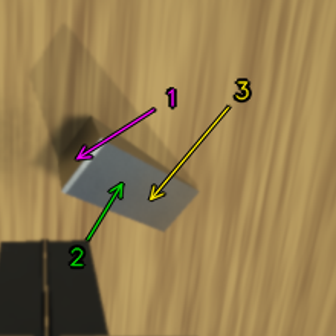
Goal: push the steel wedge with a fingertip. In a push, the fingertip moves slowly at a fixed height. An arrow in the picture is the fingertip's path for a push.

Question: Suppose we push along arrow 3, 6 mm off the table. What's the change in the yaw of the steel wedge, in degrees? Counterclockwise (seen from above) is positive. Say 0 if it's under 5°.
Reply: -38
